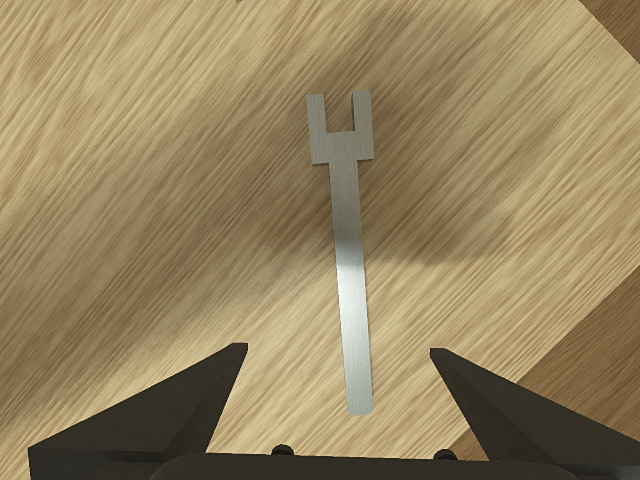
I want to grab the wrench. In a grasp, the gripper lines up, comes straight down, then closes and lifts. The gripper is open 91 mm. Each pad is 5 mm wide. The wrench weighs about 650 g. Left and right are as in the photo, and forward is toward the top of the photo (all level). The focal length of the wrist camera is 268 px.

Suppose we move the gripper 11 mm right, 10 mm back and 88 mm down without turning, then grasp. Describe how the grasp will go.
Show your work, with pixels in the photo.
Open fingertips: [290, 304] and [400, 307]
Their height above the table: 8 mm
Way in: clear.
The fingers overlap it by 5 mm from their tips.
Width at the pads: 21 mm
Once gripped, the pads press on it head-on.
Weight: about 650 g
Center of mass: [348, 248], 48 mm horizontally from the middle of where it's gripped
That's more twist than the pads can resist.
Answer: It swings in the fingers, since they grip too far from its center of mass.

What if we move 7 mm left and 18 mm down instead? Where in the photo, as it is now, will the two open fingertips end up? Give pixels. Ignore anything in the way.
[244, 330] and [405, 335]
